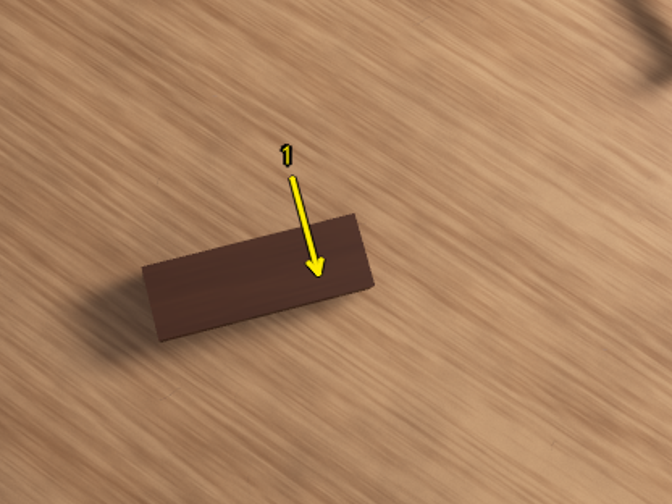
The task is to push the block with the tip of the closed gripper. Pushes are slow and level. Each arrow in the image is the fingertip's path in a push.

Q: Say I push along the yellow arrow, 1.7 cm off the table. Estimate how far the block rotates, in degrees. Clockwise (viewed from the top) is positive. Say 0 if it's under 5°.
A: 30
